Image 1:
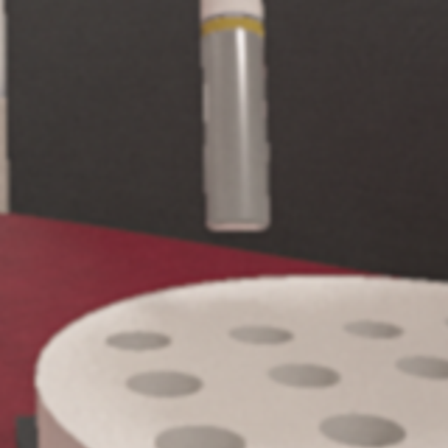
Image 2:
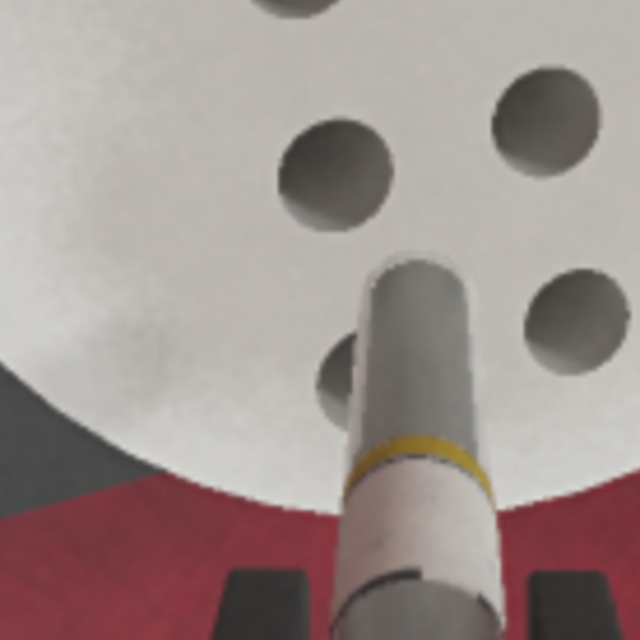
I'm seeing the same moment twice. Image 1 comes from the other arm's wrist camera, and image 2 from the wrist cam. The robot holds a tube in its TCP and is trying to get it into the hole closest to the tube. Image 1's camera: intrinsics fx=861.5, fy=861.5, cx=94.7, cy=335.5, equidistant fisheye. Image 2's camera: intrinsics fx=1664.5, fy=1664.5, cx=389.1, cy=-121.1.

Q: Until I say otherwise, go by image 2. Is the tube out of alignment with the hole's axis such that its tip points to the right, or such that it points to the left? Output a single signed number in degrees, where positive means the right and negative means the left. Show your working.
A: Tip at [418, 303]
50 mm back along its center line: [418, 486]
If it were straight, that would be at [536, 476]
The difference has a component of 114.0 px to the left
At about 8.38 px/mm, that's 114.0 / 8.38 = 13.6 mm
Its tail end leans asin(13.6 / 50) = 16° that way, so its tip points to the right
Answer: 16
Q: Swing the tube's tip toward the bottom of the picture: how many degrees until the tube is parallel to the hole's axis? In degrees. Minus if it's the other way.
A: 0
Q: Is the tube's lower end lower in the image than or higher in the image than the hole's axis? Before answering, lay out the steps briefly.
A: Tip at [418, 303], hole at [336, 176]
Gap along the axis ≈ 32.4 mm
Pushed straight in, it lands at [364, 223]
Its miss has a component of 50.2 px toward the bottom of the picture
Scale that way ≈ 5.9 px/mm
Offset = 50.2 / 5.9 = 8.5 mm
Answer: lower
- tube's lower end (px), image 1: [237, 227]
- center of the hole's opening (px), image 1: [261, 334]
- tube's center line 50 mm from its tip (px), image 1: [233, 54]
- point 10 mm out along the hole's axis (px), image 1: [262, 301]
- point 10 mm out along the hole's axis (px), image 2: [350, 197]
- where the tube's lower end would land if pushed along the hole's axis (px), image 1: [234, 339]
